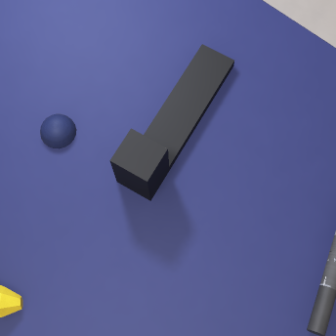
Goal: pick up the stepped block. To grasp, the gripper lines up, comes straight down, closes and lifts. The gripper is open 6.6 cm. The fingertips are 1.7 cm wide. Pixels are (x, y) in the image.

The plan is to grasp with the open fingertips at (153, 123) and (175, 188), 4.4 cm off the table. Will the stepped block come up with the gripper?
No
